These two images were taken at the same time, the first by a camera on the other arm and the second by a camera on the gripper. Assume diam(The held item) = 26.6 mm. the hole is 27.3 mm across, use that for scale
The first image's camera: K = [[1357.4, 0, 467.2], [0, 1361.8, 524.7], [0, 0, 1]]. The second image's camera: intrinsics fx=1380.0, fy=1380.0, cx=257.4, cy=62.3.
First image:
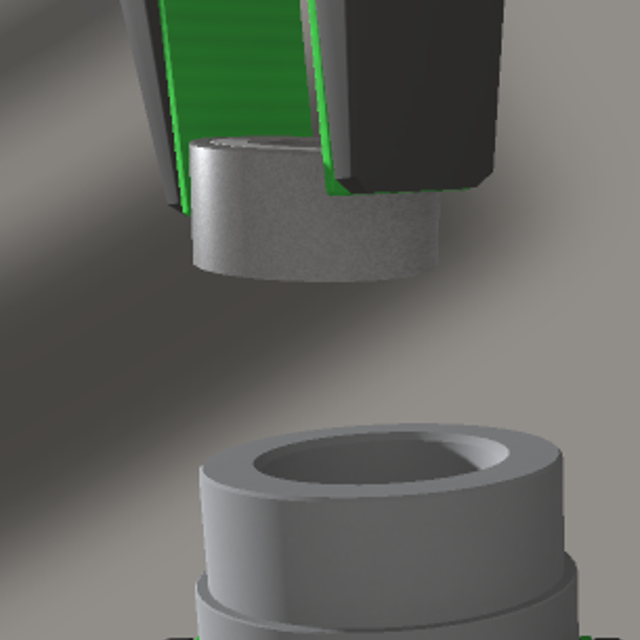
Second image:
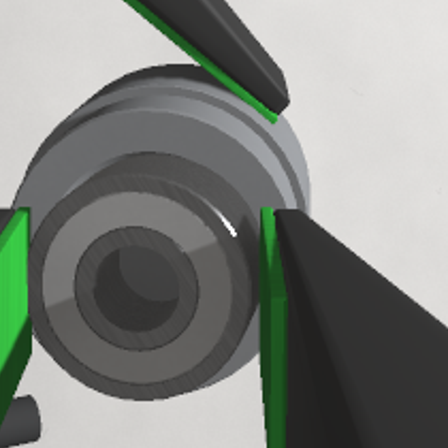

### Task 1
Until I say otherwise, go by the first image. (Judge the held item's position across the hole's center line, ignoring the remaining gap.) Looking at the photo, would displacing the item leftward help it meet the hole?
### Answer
No

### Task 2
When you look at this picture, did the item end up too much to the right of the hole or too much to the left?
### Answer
left

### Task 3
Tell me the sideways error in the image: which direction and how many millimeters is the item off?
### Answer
Left, 6.0 mm

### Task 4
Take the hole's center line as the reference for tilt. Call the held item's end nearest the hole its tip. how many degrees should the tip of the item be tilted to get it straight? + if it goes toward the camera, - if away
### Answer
+5°

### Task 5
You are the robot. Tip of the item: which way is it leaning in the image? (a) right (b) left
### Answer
b

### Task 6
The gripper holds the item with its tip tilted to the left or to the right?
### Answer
The tip is tilted to the left.
